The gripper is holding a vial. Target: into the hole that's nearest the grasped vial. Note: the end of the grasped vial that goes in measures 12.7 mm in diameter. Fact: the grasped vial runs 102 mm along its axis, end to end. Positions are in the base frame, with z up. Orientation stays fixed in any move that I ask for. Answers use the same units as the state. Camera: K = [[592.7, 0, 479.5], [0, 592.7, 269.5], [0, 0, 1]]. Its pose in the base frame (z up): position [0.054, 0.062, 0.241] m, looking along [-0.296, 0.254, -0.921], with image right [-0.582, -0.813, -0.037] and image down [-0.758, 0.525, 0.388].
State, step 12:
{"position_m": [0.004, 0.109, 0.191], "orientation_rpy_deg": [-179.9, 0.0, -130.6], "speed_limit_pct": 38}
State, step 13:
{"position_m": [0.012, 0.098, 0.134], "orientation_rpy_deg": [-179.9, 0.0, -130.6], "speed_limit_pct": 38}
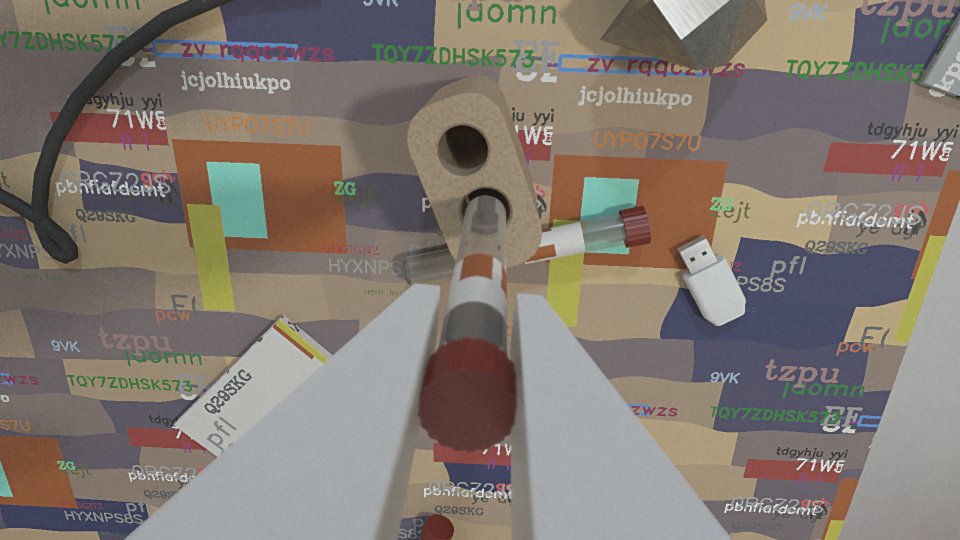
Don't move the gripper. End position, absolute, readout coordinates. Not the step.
[0.012, 0.098, 0.134]
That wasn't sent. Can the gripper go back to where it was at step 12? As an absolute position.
[0.004, 0.109, 0.191]
